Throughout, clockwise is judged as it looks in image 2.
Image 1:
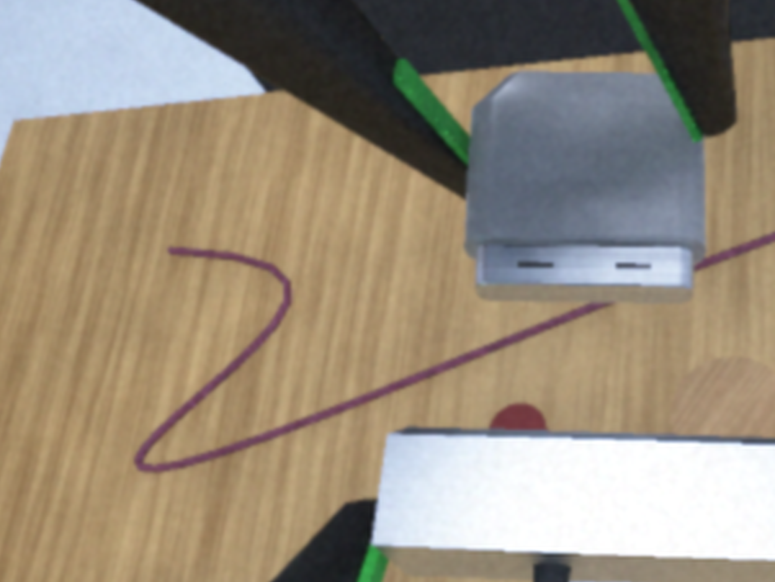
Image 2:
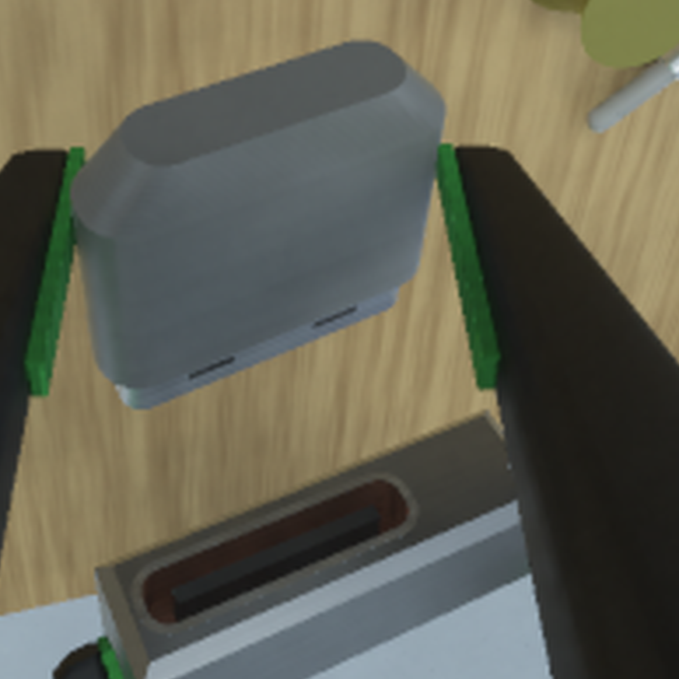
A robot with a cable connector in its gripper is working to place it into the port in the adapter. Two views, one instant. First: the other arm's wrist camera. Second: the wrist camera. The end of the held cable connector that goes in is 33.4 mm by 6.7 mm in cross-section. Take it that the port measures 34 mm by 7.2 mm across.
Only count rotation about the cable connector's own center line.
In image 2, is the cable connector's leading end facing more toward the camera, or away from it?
away
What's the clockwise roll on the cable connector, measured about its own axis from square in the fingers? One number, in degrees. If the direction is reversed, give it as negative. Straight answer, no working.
-26
